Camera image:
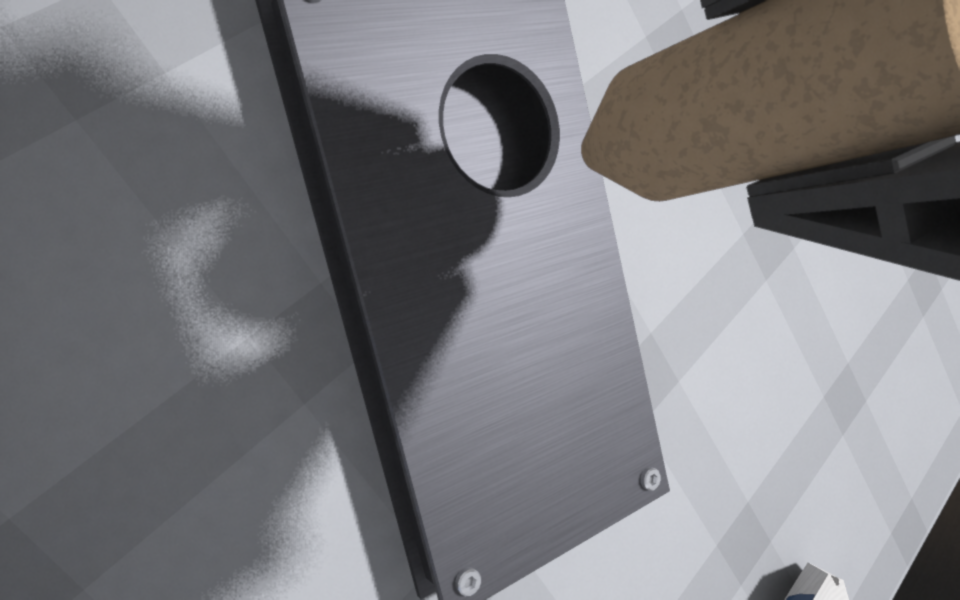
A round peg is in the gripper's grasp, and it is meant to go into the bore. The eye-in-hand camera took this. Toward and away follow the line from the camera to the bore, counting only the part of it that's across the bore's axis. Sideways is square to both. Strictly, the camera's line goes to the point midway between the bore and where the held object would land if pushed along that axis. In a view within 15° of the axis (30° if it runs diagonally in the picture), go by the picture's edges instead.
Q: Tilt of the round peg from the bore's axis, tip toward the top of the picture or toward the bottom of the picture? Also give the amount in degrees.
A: 1° down

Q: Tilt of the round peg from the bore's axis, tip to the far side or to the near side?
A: Near side

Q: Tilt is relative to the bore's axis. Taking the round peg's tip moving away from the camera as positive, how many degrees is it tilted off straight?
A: -4°

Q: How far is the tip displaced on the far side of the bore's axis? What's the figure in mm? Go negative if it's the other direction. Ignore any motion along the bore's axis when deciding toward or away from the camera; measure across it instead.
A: 1.9

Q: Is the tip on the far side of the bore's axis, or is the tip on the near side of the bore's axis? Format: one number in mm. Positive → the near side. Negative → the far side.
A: -1.9

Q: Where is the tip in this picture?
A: [595, 152]

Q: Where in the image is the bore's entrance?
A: [502, 126]

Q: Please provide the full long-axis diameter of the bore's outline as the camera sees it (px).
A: 131

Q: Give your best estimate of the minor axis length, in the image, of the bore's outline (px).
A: 105

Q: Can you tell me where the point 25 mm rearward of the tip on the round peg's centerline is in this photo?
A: [724, 108]

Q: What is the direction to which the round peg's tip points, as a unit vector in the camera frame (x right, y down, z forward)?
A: [-0.55, 0.06, 0.84]

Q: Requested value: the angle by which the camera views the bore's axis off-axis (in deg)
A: 35

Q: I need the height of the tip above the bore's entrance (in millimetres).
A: 19.9

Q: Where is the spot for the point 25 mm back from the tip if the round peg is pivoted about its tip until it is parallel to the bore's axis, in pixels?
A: [718, 115]

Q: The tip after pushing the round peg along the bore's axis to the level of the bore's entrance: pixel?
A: [527, 172]
